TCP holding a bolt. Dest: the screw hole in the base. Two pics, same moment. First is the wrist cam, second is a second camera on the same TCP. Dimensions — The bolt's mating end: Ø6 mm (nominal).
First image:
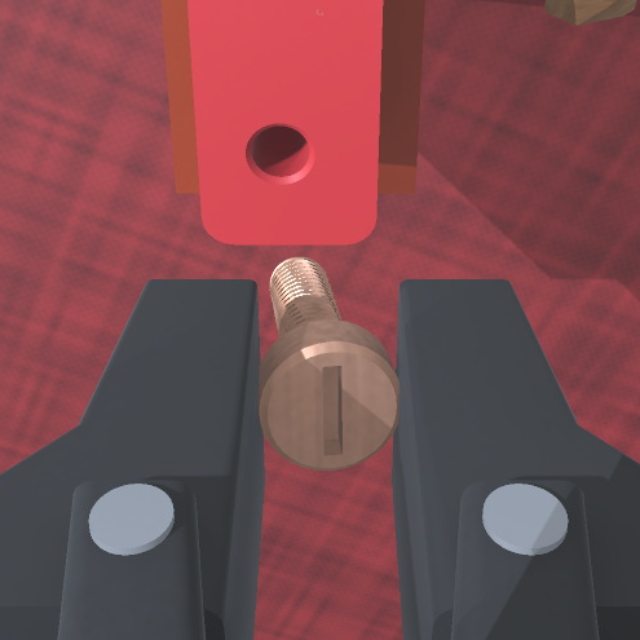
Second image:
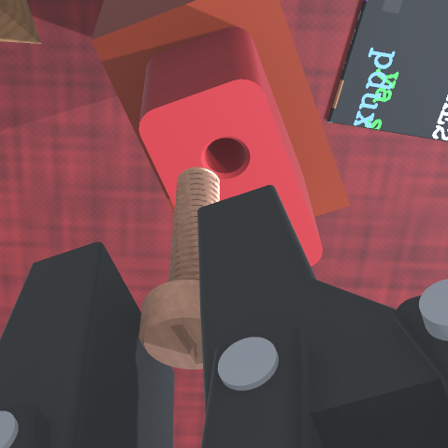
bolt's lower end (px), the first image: [298, 282]
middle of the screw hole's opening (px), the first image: [280, 154]
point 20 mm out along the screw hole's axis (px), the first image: [271, 254]
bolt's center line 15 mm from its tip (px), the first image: [316, 350]
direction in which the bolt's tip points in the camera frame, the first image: [-0.13, -0.29, 0.95]
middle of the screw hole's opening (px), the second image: [225, 157]
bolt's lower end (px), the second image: [198, 181]
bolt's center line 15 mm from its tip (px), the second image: [193, 269]
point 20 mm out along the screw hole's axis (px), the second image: [232, 231]
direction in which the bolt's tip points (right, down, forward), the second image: [0.05, -0.66, 0.75]
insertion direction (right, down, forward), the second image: [0.00, -0.47, 0.88]
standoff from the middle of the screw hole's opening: 15.5 mm
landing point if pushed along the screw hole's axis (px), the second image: [197, 129]
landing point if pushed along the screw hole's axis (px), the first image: [301, 203]
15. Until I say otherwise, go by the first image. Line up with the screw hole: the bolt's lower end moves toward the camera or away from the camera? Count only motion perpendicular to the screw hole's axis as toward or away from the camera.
toward
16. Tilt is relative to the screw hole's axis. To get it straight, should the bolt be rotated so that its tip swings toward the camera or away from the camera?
Toward the camera
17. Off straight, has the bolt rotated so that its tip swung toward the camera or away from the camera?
Away from the camera
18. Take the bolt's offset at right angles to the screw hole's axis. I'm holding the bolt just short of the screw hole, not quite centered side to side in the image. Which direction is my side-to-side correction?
Leftward.
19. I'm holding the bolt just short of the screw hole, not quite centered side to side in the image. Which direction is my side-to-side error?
Rightward.
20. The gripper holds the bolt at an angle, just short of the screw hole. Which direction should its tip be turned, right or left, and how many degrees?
Right, 7 degrees
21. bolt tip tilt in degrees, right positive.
-7
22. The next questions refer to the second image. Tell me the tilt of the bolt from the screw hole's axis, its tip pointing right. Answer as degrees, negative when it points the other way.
4
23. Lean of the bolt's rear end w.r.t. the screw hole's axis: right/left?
left
